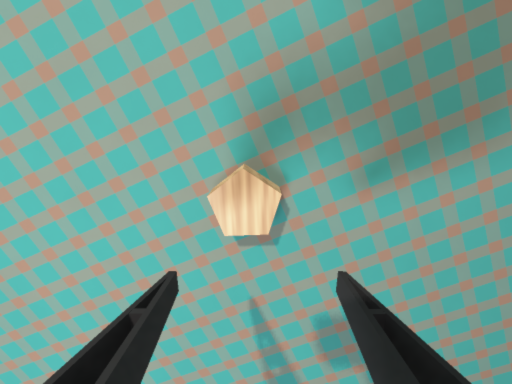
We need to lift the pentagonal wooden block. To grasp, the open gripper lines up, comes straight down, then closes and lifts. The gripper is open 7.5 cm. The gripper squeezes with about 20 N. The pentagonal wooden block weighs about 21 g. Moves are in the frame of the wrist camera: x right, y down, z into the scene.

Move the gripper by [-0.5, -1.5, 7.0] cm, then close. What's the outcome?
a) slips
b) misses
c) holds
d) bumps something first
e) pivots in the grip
c

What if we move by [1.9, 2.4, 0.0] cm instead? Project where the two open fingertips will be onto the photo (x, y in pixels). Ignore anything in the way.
[218, 330] and [377, 331]

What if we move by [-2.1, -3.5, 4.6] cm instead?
[170, 202] and [281, 202]

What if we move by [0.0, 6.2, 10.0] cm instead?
[215, 307] and [298, 307]

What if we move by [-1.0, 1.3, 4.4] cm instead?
[184, 275] and [297, 275]

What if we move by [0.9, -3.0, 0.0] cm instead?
[197, 217] and [356, 217]

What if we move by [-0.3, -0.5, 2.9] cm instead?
[188, 254] and [314, 254]

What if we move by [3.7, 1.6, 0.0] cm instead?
[255, 315] and [414, 316]
